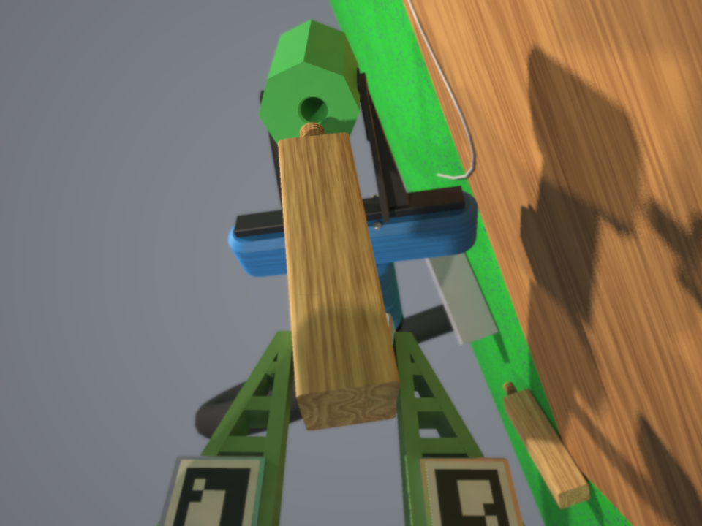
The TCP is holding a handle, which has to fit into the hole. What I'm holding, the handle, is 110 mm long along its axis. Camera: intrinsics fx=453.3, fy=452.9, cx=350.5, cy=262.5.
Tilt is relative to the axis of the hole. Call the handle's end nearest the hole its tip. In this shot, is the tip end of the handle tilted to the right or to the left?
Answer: It's tilted to the left.

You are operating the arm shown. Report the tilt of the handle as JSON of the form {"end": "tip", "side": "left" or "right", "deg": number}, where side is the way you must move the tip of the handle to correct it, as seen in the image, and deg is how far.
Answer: {"end": "tip", "side": "right", "deg": 9}

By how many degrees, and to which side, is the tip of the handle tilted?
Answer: 9° to the left

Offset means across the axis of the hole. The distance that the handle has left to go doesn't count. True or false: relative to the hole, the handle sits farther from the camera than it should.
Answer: True

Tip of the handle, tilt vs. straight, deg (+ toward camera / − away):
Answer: 4°

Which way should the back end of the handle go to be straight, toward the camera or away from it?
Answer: Toward the camera, by 4°.

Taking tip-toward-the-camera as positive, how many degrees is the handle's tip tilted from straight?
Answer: 4 degrees
